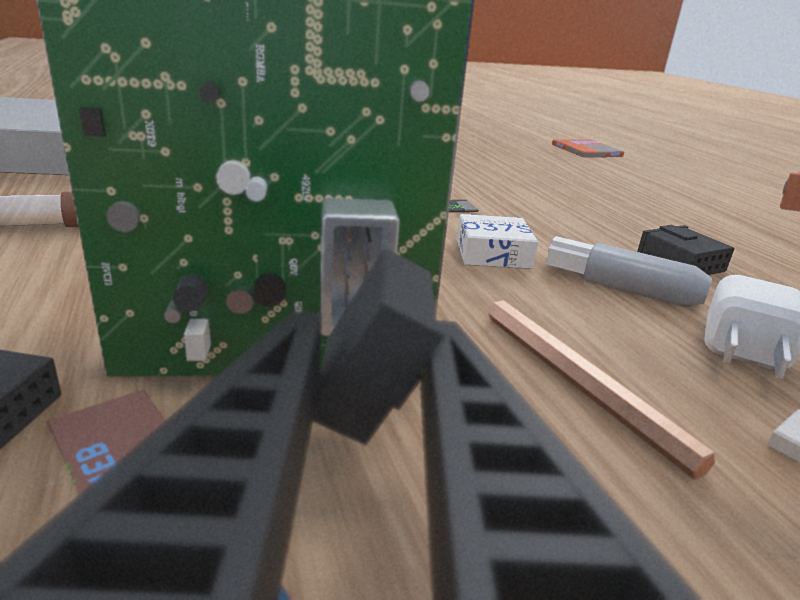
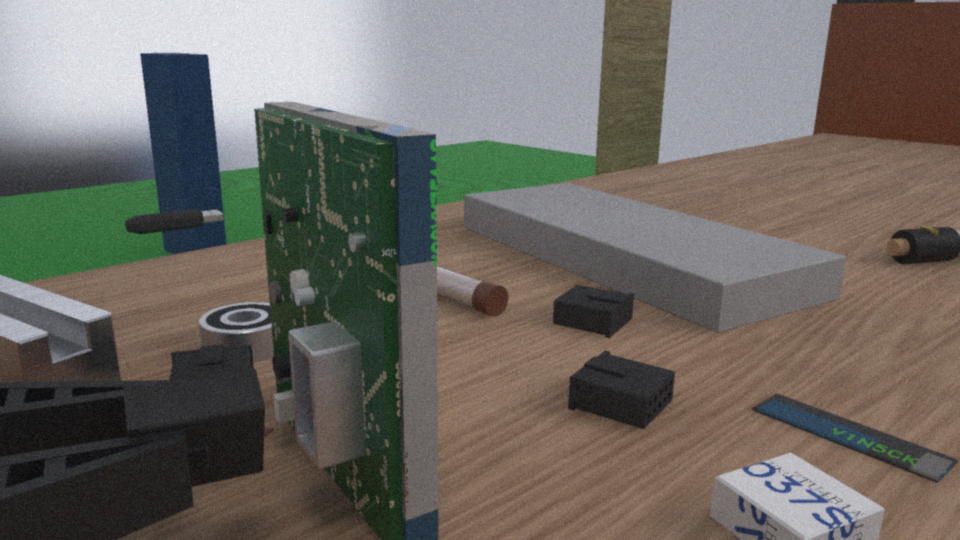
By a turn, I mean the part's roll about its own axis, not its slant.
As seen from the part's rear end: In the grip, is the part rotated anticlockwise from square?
no
